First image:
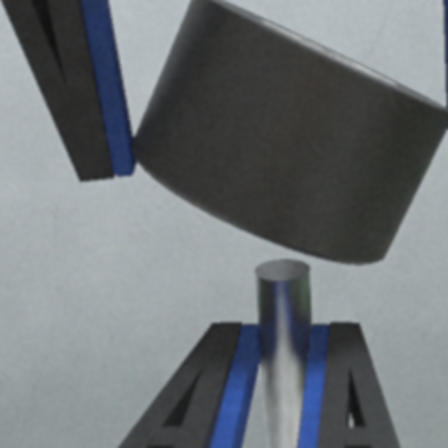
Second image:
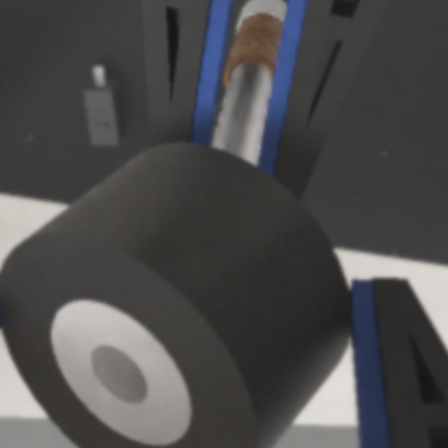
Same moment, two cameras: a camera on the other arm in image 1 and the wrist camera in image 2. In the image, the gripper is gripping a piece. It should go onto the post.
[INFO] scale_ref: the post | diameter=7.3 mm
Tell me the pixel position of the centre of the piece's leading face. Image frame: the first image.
(260, 203)
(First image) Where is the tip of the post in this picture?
(282, 269)
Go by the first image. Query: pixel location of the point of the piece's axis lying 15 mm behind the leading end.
(308, 96)
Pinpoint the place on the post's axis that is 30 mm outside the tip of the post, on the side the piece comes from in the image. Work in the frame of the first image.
(269, 37)
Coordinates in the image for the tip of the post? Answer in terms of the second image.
(218, 220)
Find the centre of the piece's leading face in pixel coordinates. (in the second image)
(228, 269)
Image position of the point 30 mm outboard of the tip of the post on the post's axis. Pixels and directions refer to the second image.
(181, 374)
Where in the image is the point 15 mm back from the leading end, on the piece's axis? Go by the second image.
(153, 341)
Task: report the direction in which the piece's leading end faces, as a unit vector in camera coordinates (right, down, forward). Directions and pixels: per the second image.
[0.51, -0.46, 0.73]
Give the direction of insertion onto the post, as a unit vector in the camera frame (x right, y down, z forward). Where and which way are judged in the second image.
[0.07, -0.48, 0.88]
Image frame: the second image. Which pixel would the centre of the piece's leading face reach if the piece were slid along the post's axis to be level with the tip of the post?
(236, 229)
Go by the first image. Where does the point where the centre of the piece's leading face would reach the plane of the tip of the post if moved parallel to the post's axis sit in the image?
(264, 266)
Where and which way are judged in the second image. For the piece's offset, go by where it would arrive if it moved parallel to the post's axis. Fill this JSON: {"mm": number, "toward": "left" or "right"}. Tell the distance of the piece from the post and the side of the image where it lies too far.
{"mm": 2.5, "toward": "right"}
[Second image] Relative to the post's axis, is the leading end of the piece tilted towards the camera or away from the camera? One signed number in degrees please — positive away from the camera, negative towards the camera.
-10
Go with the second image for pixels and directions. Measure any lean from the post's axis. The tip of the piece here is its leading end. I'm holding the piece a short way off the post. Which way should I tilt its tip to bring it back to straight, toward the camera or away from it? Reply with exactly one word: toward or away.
away
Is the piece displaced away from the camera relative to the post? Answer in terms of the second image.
Yes
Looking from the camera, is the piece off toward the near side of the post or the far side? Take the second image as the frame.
Far side
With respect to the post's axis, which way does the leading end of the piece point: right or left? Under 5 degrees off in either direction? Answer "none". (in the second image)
Right
